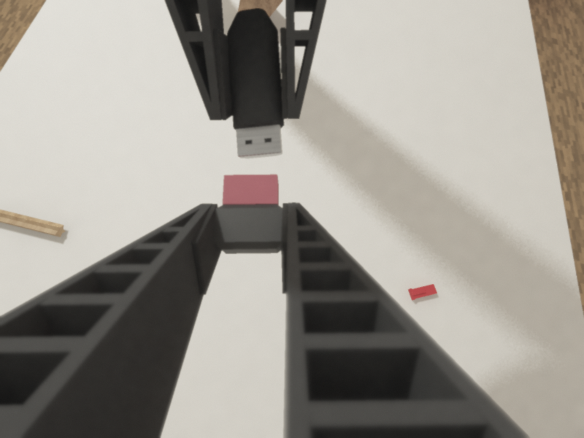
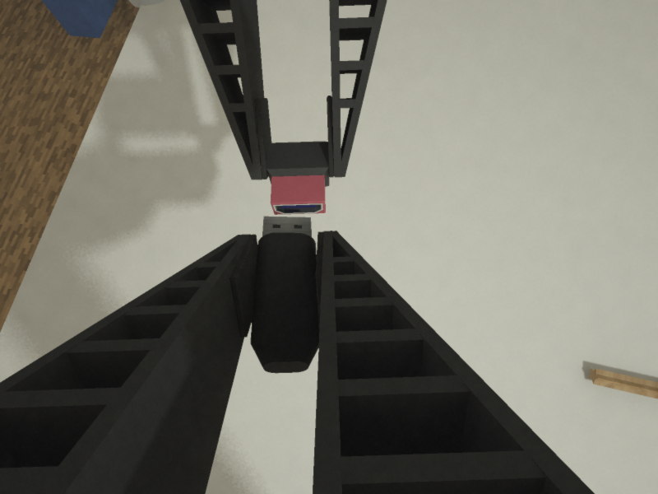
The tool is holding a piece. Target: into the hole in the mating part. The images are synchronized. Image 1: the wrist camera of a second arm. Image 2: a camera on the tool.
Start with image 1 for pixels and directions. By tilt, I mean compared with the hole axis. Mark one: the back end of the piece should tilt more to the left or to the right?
right
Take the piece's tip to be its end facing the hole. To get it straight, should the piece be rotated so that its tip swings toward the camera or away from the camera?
Toward the camera
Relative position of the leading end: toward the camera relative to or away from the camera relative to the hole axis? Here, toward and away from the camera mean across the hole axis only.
toward
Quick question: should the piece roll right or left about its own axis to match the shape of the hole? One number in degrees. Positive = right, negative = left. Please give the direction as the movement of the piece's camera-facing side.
8
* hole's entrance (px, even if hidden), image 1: [252, 178]
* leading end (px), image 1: [260, 156]
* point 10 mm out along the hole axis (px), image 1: [253, 151]
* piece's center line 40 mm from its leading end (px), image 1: [252, 32]
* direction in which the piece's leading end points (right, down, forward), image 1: [0.07, 1.00, -0.01]
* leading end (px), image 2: [287, 221]
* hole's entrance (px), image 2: [298, 208]
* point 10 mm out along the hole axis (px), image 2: [298, 237]
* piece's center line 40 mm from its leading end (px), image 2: [286, 344]
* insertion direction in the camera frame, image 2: [-0.02, -0.92, 0.40]
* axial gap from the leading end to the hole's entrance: 6.3 mm
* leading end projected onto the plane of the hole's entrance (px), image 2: [287, 203]
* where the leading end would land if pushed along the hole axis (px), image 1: [260, 174]
